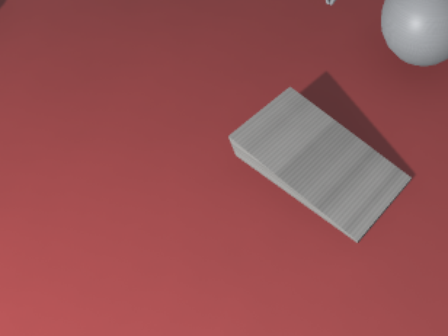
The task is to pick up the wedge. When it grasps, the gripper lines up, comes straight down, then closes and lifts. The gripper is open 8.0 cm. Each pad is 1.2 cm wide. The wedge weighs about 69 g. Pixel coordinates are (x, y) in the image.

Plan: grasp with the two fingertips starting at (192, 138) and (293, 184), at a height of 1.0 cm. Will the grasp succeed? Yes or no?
No
